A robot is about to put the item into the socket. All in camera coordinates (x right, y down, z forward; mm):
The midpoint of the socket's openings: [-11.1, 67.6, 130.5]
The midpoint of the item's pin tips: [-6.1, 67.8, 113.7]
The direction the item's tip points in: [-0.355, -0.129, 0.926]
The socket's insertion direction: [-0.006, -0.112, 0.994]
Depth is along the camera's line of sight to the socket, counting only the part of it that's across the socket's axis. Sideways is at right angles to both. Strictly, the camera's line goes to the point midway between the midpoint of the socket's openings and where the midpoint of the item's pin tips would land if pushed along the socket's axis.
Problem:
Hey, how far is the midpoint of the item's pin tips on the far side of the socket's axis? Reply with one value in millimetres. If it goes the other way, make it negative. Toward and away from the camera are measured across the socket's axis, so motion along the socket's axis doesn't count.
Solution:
-2
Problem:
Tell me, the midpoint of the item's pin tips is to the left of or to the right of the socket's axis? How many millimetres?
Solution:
right, 5 mm
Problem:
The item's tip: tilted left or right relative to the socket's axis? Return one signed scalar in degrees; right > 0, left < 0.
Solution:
-20.5
